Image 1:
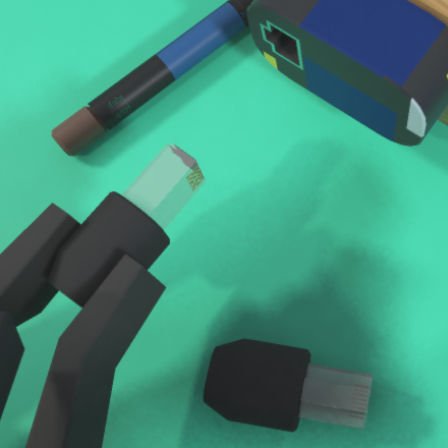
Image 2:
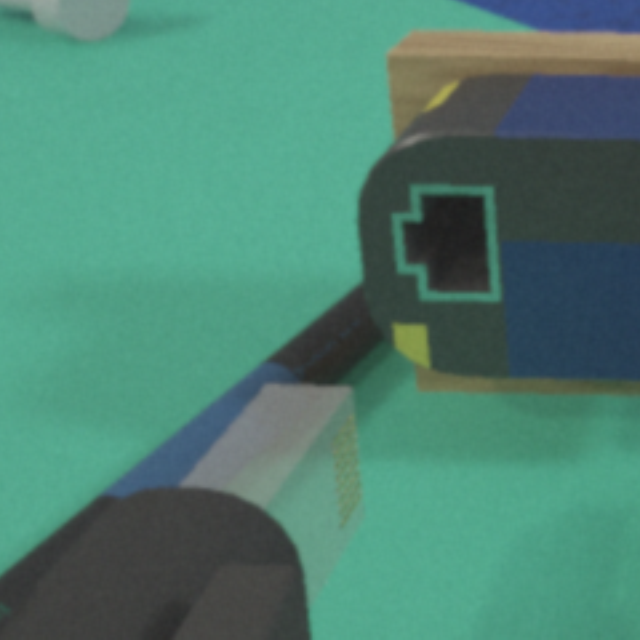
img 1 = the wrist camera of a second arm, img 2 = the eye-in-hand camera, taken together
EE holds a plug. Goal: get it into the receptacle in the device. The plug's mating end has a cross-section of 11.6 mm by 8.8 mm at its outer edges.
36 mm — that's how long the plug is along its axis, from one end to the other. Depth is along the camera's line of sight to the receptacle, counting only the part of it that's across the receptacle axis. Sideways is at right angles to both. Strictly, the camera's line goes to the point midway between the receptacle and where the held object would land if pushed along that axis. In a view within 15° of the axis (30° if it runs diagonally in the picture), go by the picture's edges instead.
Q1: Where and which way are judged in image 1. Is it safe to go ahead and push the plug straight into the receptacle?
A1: Not yet. Swing the plug's back end 2.3° right, pivoting on its tip. Move the plug 1.2 mm away from the camera. Then slide it straight in.
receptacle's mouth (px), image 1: (285, 45)
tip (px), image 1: (189, 162)
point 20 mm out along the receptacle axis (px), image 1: (231, 113)
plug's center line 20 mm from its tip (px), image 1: (126, 235)
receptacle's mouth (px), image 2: (456, 243)
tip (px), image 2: (318, 449)
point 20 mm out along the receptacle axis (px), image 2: (387, 353)
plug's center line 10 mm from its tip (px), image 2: (250, 544)
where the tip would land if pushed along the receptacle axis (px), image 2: (455, 232)
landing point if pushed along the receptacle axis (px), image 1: (285, 43)

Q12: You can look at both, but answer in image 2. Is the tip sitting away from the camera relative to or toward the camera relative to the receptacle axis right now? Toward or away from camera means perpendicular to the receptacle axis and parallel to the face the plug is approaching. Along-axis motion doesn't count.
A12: toward

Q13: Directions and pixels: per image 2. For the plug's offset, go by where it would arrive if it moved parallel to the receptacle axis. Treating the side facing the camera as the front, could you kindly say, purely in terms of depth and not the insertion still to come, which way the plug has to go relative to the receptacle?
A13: Toward the back
